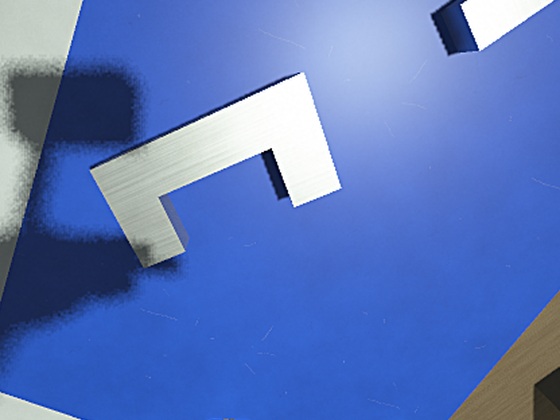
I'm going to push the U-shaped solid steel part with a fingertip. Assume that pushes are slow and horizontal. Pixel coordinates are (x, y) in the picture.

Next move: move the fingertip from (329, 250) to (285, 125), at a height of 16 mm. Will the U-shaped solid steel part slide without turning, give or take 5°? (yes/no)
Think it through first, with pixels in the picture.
In the picture, it goes mostly up.
The center of mass is at (212, 164).
The push's line passes right of the center of mass.
Pushing up, right of the center of mass, turns it counterclockwise.
Answer: no
